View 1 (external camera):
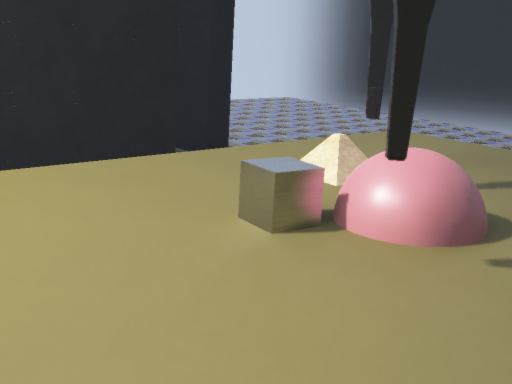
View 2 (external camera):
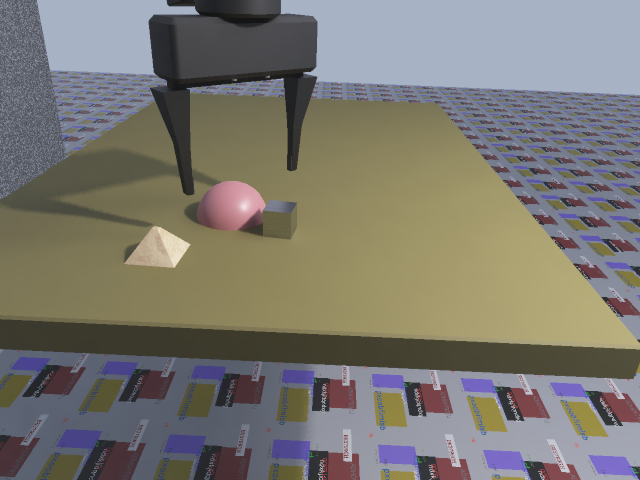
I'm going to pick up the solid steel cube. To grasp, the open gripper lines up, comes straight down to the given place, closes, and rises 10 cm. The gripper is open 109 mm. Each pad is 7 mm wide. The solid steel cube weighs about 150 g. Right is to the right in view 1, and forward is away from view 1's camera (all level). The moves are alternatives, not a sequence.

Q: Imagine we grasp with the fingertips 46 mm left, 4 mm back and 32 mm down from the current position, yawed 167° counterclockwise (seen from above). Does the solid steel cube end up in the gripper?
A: Yes.

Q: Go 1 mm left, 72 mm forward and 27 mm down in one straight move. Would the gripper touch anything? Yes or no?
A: Yes
